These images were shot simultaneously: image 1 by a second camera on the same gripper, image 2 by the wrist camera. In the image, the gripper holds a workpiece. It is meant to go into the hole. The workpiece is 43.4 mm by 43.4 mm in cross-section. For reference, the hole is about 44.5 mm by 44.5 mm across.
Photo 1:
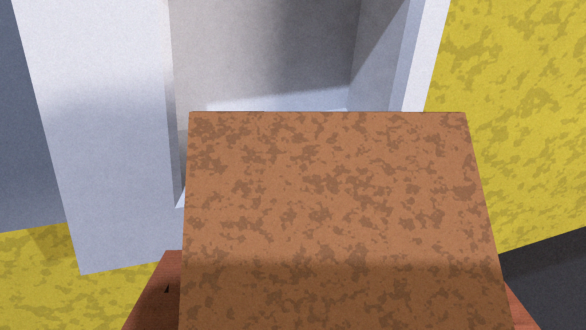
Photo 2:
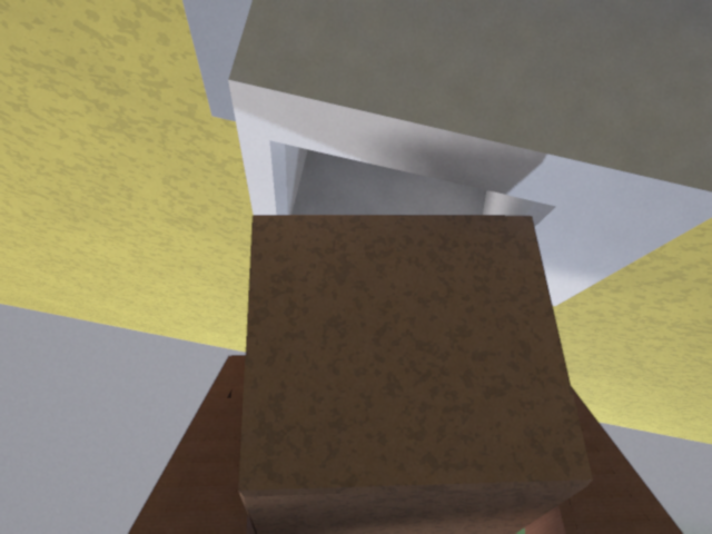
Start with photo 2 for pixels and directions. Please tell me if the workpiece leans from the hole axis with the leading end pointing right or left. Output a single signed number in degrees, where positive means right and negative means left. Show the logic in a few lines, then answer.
Leading end at [380, 283]
30 mm back along its center line: [393, 446]
If it were straight, that would be at [346, 450]
The difference has a component of 43.1 px right
At about 6.11 px/mm, that's 43.1 / 6.11 = 7.1 mm
Its tail end leans asin(7.1 / 30) = 14° that way, so its leading end points left
Answer: -14
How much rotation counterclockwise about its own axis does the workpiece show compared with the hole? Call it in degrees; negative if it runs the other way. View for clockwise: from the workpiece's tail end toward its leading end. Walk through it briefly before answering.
Across its leading end, its midline runs from [264, 284] to [494, 282]
Matched to the hole, that would run from [264, 281] to [492, 285]
So it's rolled about 3° counterclockwise
Answer: 3
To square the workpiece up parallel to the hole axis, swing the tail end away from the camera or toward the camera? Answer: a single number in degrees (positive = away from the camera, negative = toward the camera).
16
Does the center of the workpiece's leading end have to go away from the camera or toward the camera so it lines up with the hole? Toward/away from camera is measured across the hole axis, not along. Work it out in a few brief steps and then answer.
Photo 2: leading end at [380, 283], hole at [393, 223]
Photo 1: leading end at [315, 179], hole at [292, 100]
Let g be the gap along the axis, d the offset away from photo 2's camera, and s the offset to the right in photo 2
s ≈ 0.0 mm
In photo 2 it looks 11.2 mm out along the axis: 0.93 g + 0.36 d = 11.2
In photo 1 it looks 14.9 mm out along the axis: 0.65 g - 0.71 d - 0.26 s = 14.9
Solving: g = 14.9 mm, d = -7.4 mm
Answer: away
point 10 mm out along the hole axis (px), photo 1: [308, 132]
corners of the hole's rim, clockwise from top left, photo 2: [281, 148], [540, 208], [472, 276], [286, 234]
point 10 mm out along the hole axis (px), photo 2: [383, 270]
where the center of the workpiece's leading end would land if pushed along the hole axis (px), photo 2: [396, 209]
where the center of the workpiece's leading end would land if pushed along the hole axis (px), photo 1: [292, 129]
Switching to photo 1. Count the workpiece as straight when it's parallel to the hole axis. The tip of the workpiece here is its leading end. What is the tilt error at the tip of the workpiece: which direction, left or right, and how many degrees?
Right, 18°
